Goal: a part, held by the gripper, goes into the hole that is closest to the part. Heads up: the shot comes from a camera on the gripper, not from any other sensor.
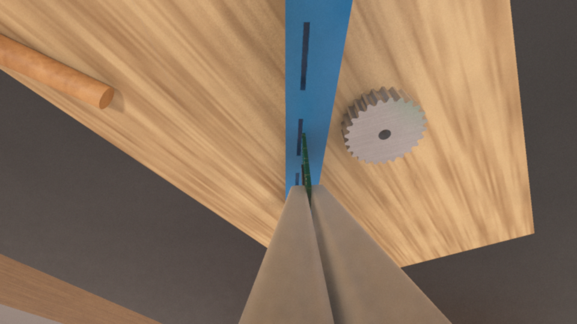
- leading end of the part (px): (303, 151)
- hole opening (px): (299, 139)
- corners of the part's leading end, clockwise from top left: (301, 132), (305, 132), (305, 167), (302, 167)
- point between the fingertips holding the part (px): (307, 194)
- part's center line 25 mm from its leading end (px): (307, 190)
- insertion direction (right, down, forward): [0.03, -0.75, 0.66]
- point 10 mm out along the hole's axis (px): (299, 154)
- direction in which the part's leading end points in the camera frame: [-0.02, -0.70, 0.71]
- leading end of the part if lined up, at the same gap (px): (299, 140)
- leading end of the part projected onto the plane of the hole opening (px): (303, 150)
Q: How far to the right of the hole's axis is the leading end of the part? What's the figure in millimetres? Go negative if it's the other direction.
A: 1.8
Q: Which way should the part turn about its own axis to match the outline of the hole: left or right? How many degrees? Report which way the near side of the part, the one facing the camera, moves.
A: right, 3°
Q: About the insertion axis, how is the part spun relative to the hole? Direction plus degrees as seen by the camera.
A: CCW 3°
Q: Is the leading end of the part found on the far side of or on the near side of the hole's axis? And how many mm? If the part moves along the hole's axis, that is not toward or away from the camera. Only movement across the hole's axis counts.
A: far side, 7.8 mm
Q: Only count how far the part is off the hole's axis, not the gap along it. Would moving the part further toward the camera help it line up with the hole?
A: Yes
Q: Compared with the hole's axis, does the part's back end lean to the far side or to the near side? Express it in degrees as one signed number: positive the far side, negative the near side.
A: -4
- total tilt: 5°
